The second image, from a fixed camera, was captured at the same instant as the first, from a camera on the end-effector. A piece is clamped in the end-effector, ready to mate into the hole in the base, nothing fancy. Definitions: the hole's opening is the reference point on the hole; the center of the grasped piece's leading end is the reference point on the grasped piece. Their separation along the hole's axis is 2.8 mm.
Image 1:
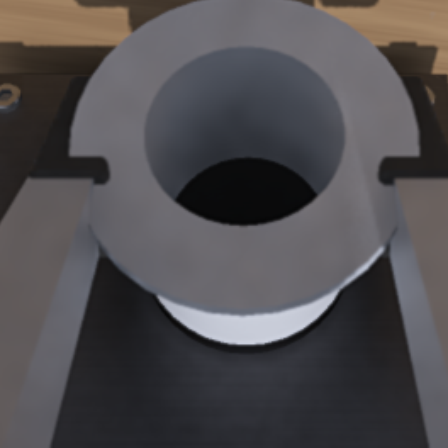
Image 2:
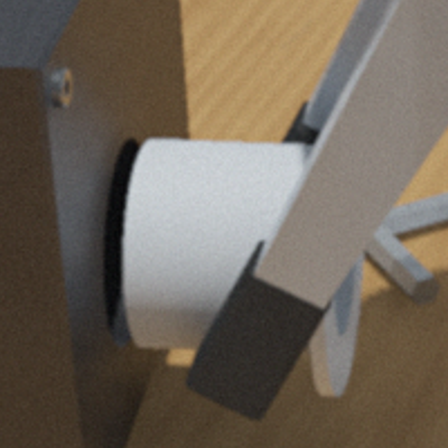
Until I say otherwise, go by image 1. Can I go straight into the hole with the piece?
Yes. It's lined up and straight, so push it straight in.
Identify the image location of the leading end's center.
(247,232)
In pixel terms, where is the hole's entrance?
(247,241)
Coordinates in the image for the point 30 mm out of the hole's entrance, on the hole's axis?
(244,128)
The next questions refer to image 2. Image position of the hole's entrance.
(127,242)
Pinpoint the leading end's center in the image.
(147,243)
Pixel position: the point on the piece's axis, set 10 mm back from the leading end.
(219,247)
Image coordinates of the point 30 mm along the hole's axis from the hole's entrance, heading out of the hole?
(346,253)
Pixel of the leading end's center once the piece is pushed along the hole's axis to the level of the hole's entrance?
(127,242)
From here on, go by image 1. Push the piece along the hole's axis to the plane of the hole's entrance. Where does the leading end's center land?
(247,241)
